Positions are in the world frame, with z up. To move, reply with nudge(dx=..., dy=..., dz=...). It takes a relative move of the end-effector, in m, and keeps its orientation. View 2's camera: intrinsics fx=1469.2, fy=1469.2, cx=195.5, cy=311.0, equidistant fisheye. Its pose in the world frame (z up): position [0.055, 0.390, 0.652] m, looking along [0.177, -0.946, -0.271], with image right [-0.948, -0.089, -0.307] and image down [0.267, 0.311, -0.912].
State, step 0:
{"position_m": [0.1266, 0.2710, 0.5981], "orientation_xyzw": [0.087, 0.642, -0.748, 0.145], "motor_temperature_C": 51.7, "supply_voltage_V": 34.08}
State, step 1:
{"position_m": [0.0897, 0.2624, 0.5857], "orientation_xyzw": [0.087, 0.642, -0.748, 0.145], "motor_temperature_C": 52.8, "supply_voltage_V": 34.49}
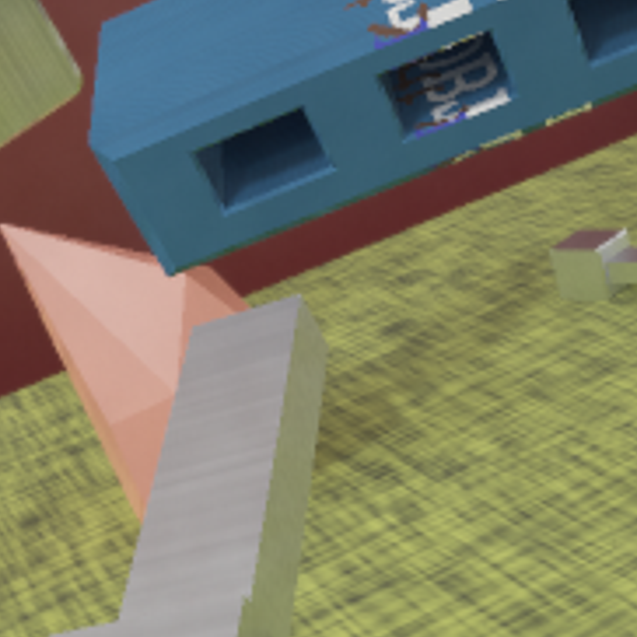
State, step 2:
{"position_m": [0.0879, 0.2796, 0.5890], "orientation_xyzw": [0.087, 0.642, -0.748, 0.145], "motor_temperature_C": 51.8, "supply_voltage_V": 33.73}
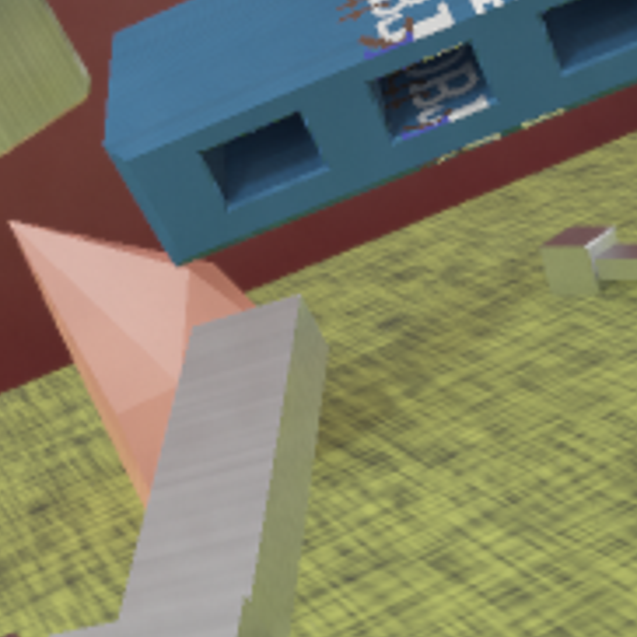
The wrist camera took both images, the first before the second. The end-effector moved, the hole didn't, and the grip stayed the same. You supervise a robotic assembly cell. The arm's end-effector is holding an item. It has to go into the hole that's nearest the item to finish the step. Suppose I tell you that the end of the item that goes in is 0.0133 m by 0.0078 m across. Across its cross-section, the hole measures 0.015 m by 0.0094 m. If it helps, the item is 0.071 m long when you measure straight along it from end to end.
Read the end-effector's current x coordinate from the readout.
0.0879

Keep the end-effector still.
nudge(dx=0.0000, dy=0.0000, dz=0.0000)
